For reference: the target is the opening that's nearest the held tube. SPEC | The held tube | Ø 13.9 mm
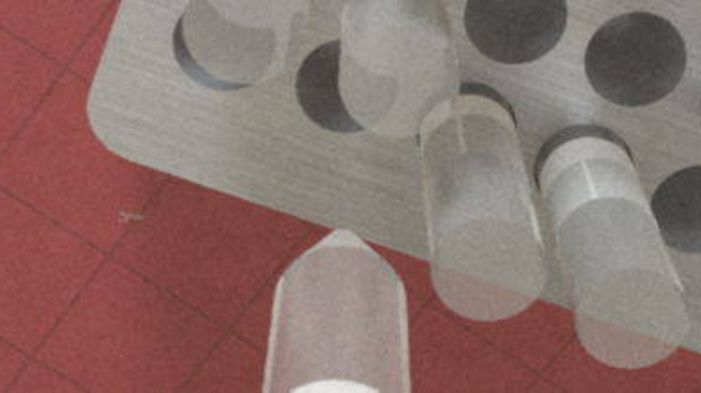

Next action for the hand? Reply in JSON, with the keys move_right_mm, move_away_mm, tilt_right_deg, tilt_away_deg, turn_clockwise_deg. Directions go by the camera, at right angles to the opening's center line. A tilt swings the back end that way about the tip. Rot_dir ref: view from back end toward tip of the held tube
{"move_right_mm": -0.2, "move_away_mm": 0.4, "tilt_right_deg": 0, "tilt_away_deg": 0, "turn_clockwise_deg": 0}
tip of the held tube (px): [342, 242]
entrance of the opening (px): [346, 86]
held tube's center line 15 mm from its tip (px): [339, 318]
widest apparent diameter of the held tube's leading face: 30 px
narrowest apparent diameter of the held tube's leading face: 27 px
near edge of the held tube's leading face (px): [343, 229]
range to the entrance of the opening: 19.8 cm
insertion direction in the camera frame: [-0.01, -0.28, 0.96]
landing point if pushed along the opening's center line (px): [348, 83]
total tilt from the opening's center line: 0°
